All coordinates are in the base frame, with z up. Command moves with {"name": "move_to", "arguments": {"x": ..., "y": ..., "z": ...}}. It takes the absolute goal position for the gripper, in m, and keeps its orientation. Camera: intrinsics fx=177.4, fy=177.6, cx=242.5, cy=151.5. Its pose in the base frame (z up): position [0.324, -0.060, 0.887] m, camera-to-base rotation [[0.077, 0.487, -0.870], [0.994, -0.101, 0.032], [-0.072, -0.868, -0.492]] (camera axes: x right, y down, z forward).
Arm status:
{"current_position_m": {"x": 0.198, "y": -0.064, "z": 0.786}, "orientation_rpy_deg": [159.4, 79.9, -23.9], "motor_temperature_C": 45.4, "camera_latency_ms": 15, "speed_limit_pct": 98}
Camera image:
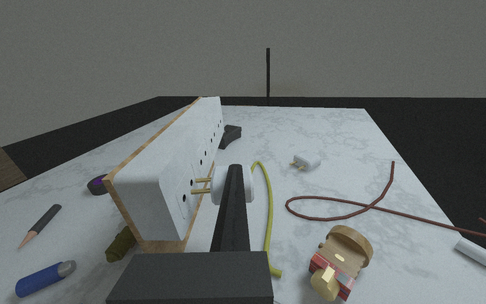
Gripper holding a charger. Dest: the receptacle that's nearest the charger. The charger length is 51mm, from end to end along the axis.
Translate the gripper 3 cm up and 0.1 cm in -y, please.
{"name": "move_to", "arguments": {"x": 0.198, "y": -0.065, "z": 0.816}}

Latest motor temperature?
45.4 C
